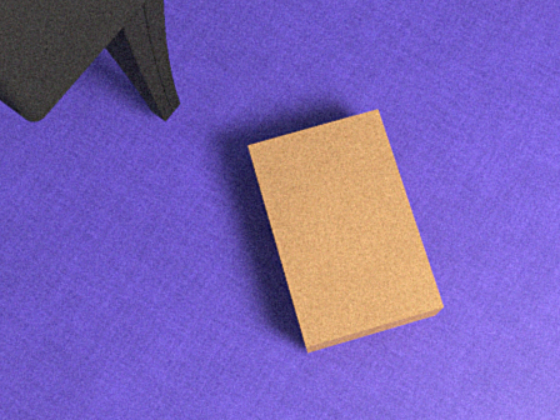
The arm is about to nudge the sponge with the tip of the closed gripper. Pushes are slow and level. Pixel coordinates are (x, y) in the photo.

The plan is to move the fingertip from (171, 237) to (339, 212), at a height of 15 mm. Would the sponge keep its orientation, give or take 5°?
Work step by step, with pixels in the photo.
In the photo, it goes mostly right.
The center of mass is at (342, 231).
The push's line passes above the center of mass.
Pushing right, above the center of mass, turns it clockwise.
Answer: No
